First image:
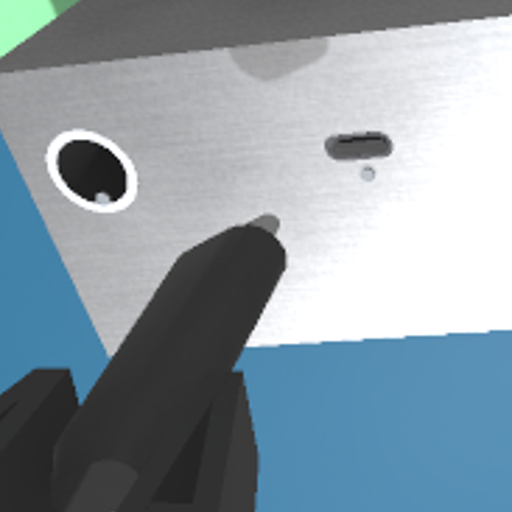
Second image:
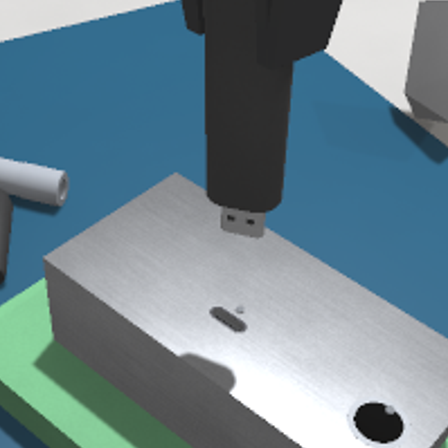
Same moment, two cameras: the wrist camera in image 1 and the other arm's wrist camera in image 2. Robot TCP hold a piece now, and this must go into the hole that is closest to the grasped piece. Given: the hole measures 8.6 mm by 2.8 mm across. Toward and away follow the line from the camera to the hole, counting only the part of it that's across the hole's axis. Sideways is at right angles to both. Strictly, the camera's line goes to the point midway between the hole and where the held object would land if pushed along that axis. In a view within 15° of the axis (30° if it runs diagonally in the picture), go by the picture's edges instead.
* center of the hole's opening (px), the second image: x=228, y=319
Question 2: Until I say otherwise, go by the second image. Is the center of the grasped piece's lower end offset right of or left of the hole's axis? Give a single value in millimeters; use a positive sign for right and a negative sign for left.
-0.3
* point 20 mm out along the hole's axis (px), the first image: x=299, y=223
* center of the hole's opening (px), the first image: x=358, y=146
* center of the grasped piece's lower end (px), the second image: x=242, y=231
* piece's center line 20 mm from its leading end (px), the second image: x=246, y=127
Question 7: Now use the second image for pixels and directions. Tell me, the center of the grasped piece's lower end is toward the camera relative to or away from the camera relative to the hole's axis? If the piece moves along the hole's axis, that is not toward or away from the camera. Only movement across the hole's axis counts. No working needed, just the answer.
toward
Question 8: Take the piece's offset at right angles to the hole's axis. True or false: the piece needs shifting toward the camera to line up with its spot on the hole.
False
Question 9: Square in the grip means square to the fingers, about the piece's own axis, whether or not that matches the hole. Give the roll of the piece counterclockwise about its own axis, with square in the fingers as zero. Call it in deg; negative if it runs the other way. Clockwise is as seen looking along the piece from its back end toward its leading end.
30.3
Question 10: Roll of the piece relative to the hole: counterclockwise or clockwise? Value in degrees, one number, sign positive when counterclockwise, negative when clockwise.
19.5
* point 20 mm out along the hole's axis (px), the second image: x=240, y=250
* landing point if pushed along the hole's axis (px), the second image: x=224, y=332
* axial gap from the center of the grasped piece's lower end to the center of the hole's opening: 27.6 mm
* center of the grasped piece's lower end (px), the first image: x=250, y=232
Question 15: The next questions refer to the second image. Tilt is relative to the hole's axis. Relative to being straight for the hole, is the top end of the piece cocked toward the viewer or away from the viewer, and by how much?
Away from the viewer, 4.2°
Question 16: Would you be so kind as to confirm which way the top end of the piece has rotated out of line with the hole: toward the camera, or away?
Away
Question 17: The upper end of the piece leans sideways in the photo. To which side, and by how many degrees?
Left, 6.8°
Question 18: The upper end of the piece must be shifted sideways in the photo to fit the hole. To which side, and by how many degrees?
Right, 6.8°
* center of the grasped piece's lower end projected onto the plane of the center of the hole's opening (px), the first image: x=338, y=124
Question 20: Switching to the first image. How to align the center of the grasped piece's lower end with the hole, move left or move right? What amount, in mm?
right, 3.8 mm
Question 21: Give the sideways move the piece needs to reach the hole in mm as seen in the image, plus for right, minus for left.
+3.8 mm
